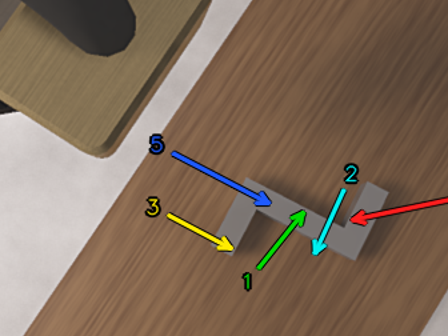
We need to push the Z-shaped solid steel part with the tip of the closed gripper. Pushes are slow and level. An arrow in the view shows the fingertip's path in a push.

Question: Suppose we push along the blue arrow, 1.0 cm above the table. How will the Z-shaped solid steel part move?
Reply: It slides along with almost no turn.
